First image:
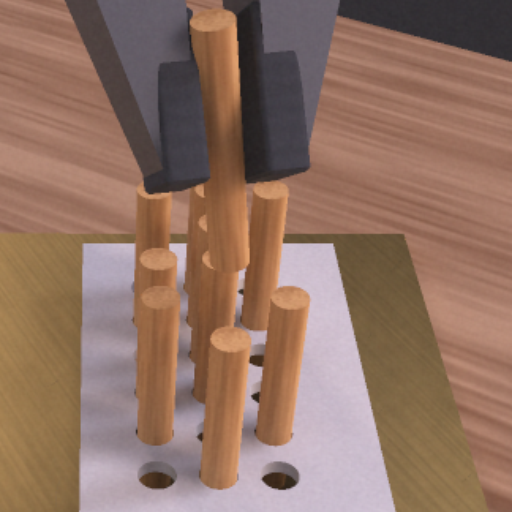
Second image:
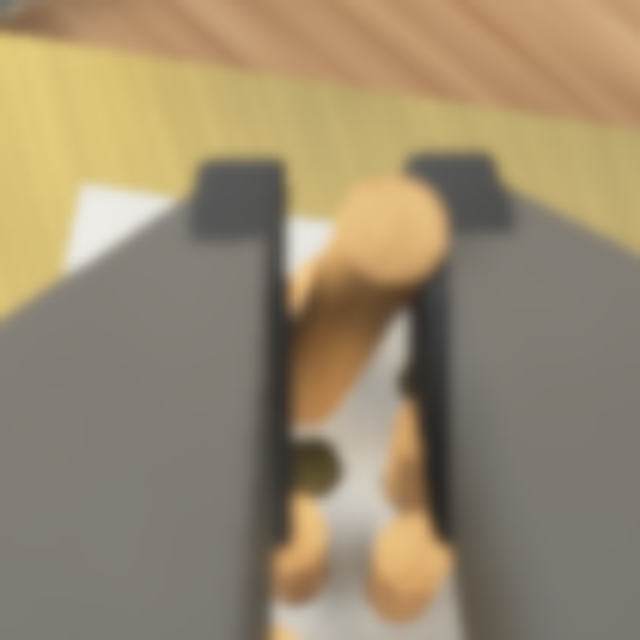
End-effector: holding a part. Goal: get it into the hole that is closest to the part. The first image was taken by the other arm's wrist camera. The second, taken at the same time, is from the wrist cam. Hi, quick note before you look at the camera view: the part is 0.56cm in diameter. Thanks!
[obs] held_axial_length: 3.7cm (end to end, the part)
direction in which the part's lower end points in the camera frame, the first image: [0.13, 0.73, 0.67]
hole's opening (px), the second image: (311, 467)
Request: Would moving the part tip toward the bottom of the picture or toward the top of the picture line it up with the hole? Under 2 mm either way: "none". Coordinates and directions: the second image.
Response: none
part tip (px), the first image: (229, 260)
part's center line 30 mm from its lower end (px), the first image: (216, 72)
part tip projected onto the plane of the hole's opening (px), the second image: (310, 467)
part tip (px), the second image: (306, 387)
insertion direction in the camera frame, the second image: [0.00, 0.31, 0.95]
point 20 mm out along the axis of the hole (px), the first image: (222, 334)
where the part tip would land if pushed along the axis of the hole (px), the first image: (215, 432)
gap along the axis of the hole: 33.5 mm
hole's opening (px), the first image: (214, 432)
